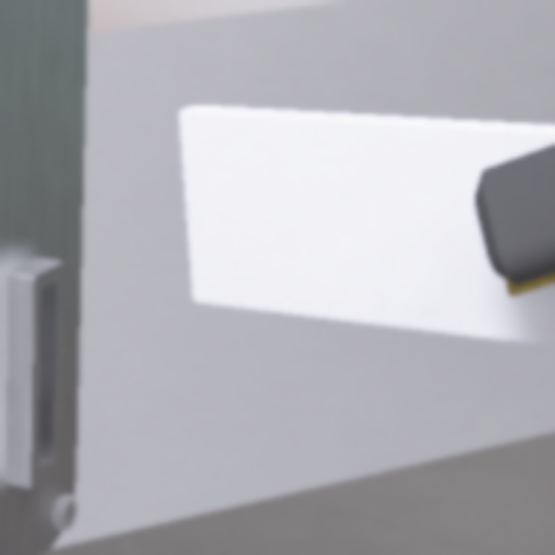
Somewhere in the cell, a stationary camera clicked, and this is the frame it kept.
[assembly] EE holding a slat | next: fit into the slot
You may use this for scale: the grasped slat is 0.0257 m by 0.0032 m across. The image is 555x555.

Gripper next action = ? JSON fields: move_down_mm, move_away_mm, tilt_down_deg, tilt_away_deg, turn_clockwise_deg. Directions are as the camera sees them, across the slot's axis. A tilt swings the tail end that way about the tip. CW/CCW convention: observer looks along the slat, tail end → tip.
{"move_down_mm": 26.4, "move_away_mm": 7.7, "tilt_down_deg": 2, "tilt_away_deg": 16, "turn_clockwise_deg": 1}
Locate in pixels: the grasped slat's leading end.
(193, 204)
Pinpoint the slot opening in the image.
(47, 376)
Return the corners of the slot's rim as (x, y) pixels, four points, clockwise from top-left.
(41, 288), (56, 280), (53, 460), (38, 469)
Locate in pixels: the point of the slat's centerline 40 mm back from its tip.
(438, 226)
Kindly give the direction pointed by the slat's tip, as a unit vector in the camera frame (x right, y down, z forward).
[-0.69, -0.20, 0.70]
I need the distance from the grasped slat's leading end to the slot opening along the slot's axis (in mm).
21 mm
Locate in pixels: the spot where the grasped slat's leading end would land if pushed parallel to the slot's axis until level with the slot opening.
(54, 184)
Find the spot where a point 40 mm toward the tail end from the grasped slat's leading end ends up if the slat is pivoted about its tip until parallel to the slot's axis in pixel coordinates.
(476, 245)
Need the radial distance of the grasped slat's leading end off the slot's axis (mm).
28 mm
